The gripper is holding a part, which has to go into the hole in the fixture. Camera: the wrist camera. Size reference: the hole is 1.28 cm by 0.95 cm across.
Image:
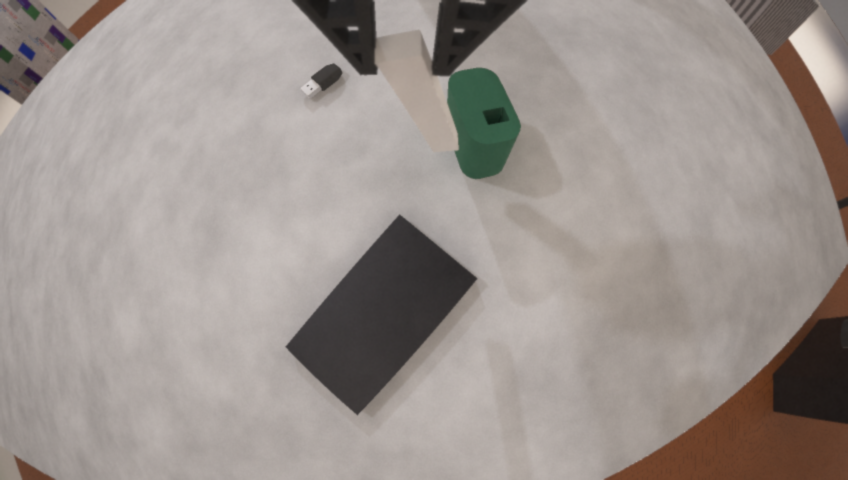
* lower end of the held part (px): [445, 142]
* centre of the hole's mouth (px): [496, 115]
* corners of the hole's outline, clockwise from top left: [481, 110], [503, 106], [510, 120], [487, 125]
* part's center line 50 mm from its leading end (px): [422, 94]
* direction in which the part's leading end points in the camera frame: [0.21, 0.04, 0.98]
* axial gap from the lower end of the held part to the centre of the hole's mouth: 9.9 mm
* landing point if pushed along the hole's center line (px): [444, 152]
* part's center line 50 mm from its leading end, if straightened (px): [449, 72]

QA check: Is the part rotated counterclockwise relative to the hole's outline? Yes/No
No

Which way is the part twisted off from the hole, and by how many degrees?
Clockwise, 14°

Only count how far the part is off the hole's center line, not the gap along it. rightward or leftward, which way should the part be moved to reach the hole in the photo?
rightward

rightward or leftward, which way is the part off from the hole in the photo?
leftward

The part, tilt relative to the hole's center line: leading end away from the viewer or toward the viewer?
away

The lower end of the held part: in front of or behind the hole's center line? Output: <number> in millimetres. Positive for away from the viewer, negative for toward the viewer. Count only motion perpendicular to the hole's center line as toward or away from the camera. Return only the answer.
-28.5

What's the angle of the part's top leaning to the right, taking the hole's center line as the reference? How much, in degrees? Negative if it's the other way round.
-8

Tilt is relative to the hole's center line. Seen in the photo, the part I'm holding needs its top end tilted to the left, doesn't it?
No
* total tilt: 14 deg
